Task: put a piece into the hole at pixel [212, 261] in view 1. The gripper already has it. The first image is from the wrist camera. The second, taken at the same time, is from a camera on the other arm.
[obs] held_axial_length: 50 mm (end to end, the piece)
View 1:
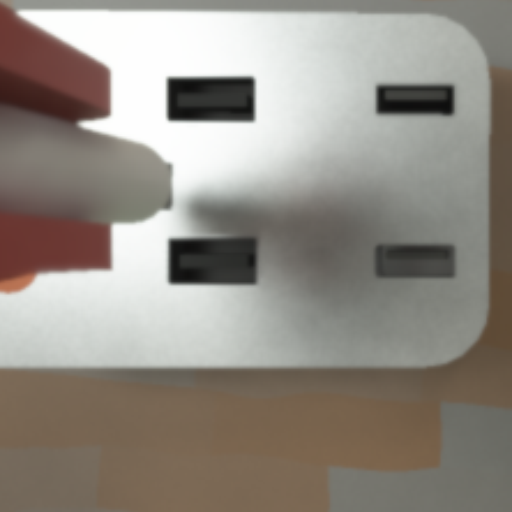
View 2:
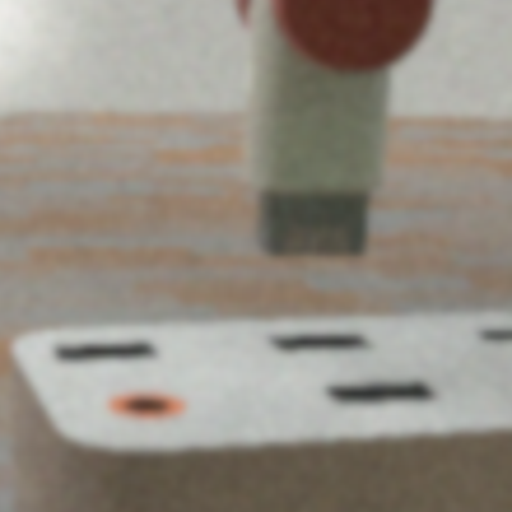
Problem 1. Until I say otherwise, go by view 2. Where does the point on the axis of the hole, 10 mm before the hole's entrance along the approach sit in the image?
[387, 320]
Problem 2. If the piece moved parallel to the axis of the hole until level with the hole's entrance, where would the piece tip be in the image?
[304, 371]
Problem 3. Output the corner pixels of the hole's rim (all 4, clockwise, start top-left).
[323, 387], [420, 382], [441, 398], [341, 404]
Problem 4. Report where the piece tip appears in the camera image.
[310, 250]
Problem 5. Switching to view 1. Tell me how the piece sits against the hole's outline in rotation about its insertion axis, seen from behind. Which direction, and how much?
Clockwise, 2.9 degrees
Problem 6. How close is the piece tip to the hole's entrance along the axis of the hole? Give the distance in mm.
17.0 mm
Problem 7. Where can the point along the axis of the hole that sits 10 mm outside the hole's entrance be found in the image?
[192, 263]
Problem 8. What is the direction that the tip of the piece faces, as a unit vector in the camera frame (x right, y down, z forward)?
[-0.01, -0.04, 1.00]
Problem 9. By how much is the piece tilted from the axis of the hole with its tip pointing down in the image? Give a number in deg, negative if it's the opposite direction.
0.0
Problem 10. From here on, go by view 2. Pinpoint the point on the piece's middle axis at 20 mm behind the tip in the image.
[318, 104]
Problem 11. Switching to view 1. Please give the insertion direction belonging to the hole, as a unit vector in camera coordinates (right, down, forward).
[-0.01, -0.04, 1.00]
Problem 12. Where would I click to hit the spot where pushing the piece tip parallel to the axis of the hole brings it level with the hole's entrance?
[165, 189]
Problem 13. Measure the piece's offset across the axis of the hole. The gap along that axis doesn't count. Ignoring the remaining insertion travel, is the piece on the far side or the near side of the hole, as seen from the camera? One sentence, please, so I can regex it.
It is on the far side.
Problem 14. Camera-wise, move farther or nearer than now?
Nearer
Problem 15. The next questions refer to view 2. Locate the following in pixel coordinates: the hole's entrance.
[382, 393]
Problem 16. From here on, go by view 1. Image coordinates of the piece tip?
[124, 184]
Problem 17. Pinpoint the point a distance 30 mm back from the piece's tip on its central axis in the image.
[18, 169]
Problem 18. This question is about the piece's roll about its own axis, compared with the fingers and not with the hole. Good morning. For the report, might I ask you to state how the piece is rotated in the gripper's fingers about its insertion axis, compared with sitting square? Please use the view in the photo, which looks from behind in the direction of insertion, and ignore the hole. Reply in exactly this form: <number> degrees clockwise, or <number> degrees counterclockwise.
2.9 degrees clockwise
